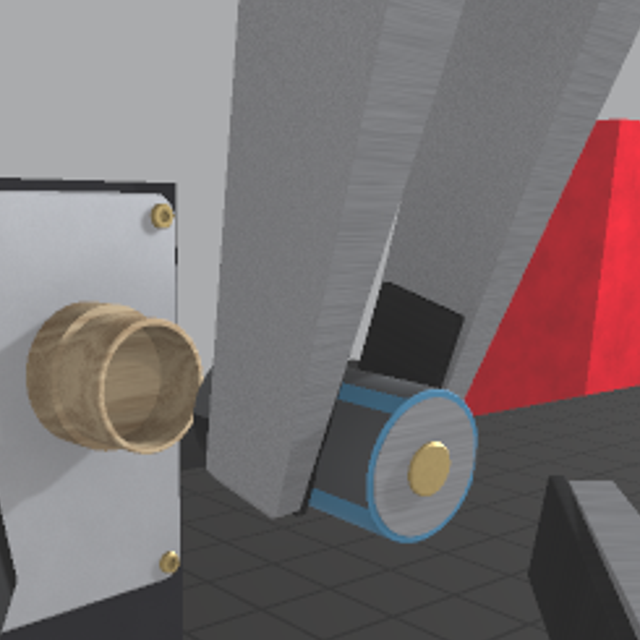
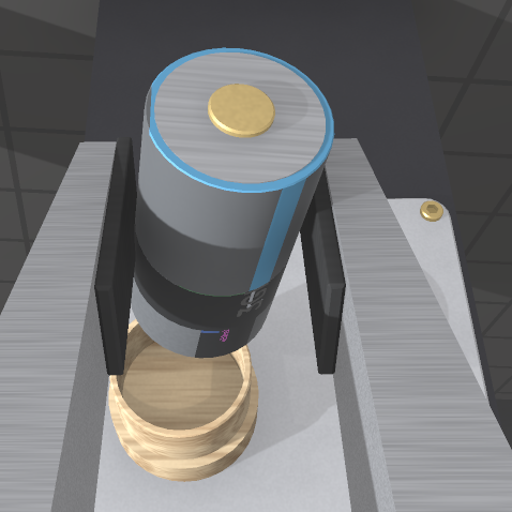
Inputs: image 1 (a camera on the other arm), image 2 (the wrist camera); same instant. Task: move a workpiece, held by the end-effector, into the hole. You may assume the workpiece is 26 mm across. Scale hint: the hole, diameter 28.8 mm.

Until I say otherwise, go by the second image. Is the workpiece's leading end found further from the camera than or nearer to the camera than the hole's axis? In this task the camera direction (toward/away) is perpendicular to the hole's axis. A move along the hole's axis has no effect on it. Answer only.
Nearer
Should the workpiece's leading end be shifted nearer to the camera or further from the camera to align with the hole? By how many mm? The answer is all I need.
Further, 1.3 mm
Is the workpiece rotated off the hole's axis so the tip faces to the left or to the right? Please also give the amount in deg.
Left, 8°
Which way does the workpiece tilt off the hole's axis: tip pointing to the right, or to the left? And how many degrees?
Left, 8°
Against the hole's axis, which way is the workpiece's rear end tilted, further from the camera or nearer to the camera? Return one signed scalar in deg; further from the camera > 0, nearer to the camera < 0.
1
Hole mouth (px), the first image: [153, 387]
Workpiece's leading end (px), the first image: [245, 410]
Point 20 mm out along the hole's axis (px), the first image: [211, 399]
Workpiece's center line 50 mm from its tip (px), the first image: [426, 468]
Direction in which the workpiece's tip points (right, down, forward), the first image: [-0.59, -0.30, 0.75]
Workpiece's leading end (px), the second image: [199, 293]
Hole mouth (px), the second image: [180, 366]
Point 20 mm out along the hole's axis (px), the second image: [175, 327]
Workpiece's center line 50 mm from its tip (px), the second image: [240, 113]
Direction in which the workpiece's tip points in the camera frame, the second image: [-0.10, 0.59, 0.80]
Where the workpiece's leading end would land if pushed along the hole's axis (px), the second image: [203, 369]
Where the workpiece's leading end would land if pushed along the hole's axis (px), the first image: [136, 387]
